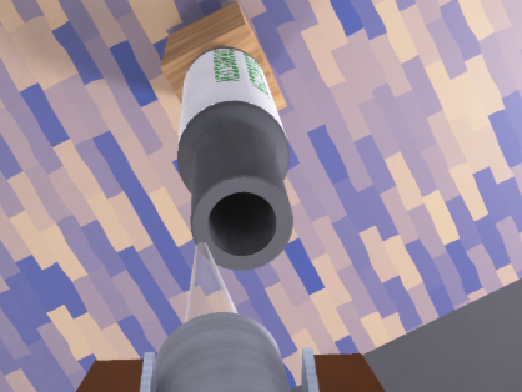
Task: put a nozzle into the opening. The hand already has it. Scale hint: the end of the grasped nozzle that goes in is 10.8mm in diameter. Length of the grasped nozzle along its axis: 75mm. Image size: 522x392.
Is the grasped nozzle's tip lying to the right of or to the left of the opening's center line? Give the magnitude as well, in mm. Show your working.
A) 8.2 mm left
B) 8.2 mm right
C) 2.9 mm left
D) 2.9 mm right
Tip at (201, 247), opening at (242, 224)
Gap along the axis ≈ 13.7 mm
Pushed straight in, it lands at (201, 218)
Its miss has a component of 40.3 px left
Scale that way ≈ 4.94 px/mm
Offset = 40.3 / 4.94 = 8.2 mm
Answer: A
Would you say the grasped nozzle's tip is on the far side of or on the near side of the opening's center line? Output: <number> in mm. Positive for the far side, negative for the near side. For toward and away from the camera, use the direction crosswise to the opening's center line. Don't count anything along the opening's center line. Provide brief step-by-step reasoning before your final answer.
Tip at (201, 247), opening at (242, 224)
Gap along the axis ≈ 13.7 mm
Pushed straight in, it lands at (201, 218)
Its miss has a component of 9.4 px to the near side
Scale that way ≈ 4.58 px/mm
Offset = 9.4 / 4.58 = 2.1 mm
Answer: -2.1
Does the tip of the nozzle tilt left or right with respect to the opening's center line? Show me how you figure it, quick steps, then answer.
Tip at (201, 247)
30 mm back along its center line: (213, 336)
If it were straight, that would be at (201, 336)
The difference has a component of 12.0 px right
At about 6.82 px/mm, that's 12.0 / 6.82 = 1.8 mm
Its tail end leans asin(1.8 / 30) = 3° that way, so its tip points left
Answer: Left
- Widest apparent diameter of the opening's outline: 69 px
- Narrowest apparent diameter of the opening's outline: 64 px
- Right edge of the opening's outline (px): (276, 221)
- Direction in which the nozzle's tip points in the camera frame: [-0.14, -0.24, 0.96]
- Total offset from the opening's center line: 8.4 mm
